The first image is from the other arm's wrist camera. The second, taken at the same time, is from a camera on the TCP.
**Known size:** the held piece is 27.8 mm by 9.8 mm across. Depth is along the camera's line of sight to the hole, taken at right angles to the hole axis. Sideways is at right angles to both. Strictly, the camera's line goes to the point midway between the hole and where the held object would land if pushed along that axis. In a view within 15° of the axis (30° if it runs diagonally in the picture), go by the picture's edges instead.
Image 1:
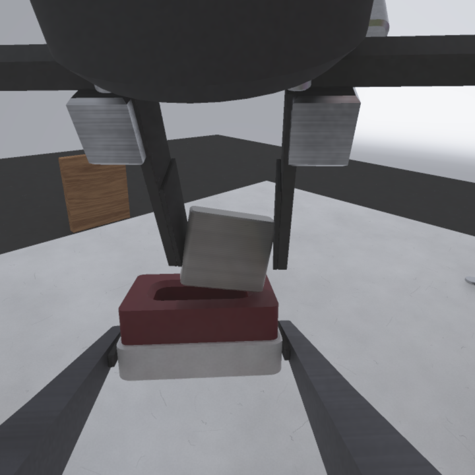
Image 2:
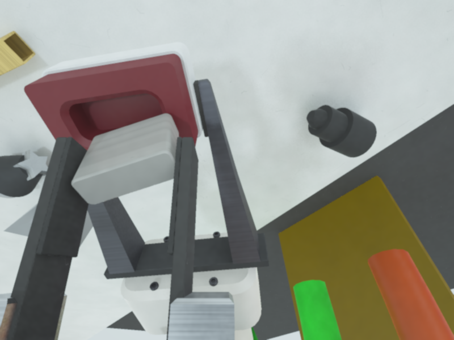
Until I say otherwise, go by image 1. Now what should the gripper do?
Swing the held piece's rear end 10 degrees to the left, pivoting on its leading end. Turn it 6 degrees clockwise, as seen from its rear end. Move the held piece 6.9 mm to the left and 5.2 mm further from the camera. Then push it straight in.
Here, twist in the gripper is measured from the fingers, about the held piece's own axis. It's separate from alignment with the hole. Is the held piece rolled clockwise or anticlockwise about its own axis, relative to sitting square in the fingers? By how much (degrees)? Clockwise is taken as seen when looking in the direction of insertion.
15 degrees anticlockwise
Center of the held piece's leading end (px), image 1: (221, 283)
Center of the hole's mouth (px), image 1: (201, 288)
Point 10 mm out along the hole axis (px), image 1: (200, 261)
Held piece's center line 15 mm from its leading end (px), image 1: (228, 241)
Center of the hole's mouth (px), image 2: (115, 121)
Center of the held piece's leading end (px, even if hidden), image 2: (137, 136)
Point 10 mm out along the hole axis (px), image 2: (104, 135)
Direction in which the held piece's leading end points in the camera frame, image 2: [-0.17, -0.59, 0.79]
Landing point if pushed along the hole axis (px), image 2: (140, 131)
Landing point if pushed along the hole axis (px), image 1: (221, 293)
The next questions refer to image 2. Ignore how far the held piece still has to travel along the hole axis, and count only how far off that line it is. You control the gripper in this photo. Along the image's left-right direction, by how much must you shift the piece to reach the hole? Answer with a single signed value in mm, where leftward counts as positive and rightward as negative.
+8.4 mm
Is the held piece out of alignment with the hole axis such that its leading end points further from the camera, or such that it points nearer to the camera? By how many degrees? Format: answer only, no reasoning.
7 degrees further
